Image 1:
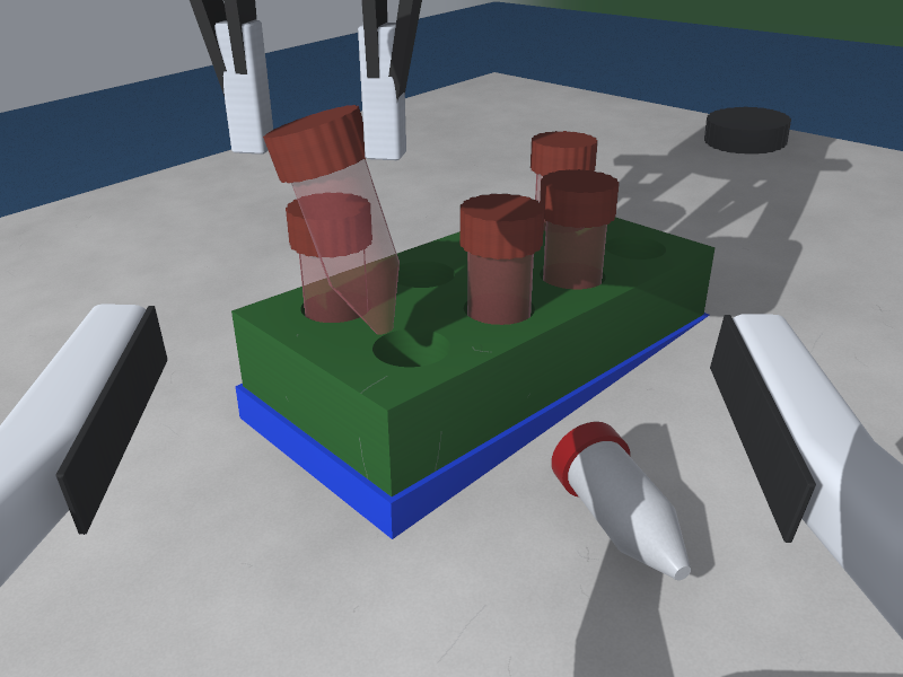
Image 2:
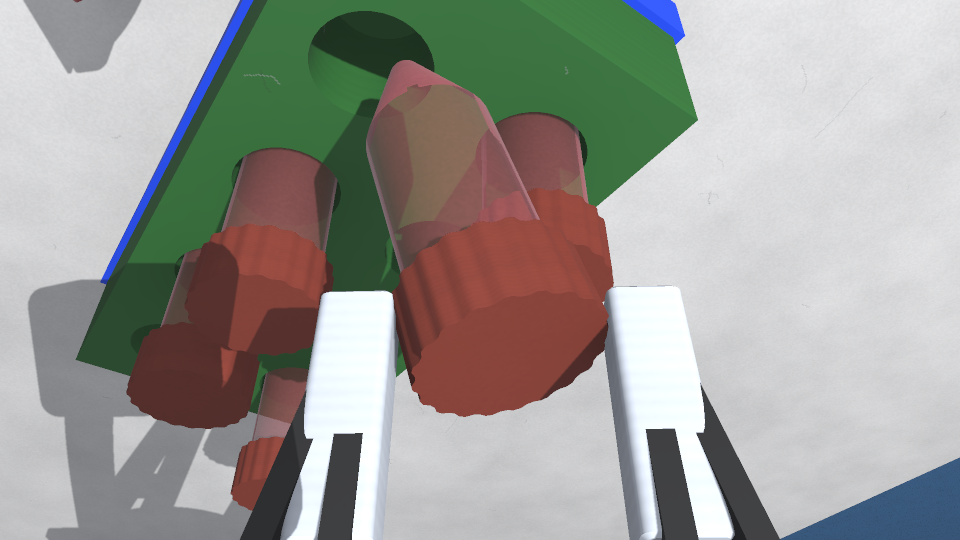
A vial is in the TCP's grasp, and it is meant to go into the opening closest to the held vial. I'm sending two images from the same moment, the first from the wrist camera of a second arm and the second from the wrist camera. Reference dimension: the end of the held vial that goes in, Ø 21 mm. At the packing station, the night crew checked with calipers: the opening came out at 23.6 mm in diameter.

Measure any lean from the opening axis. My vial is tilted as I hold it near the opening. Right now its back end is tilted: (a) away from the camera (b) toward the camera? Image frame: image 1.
a
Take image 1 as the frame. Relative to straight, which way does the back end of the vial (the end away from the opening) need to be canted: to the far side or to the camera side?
Camera side
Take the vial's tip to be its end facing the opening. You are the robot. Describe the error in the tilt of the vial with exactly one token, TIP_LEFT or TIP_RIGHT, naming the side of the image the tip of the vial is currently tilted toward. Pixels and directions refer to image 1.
TIP_RIGHT
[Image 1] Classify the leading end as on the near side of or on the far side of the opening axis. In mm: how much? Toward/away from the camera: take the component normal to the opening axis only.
1.9 mm to the near side
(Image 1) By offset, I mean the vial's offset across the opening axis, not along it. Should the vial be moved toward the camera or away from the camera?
away from the camera
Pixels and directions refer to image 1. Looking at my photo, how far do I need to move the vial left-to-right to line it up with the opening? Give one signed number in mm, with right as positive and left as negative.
+7.8 mm
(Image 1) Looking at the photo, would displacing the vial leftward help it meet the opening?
No
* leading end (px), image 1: (384, 330)
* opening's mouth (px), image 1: (411, 347)
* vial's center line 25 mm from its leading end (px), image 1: (357, 252)
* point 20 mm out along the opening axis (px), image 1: (409, 287)
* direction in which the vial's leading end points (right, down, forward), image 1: [0.27, 0.87, 0.42]
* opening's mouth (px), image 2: (371, 67)
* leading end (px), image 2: (405, 72)
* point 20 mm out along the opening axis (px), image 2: (361, 137)
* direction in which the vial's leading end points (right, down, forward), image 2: [-0.28, -0.74, 0.62]
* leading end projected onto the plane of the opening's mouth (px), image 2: (407, 49)
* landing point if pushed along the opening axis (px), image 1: (385, 351)
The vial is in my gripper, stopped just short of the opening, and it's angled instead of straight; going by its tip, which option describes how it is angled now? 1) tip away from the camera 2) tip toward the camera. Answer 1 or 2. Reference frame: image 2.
1
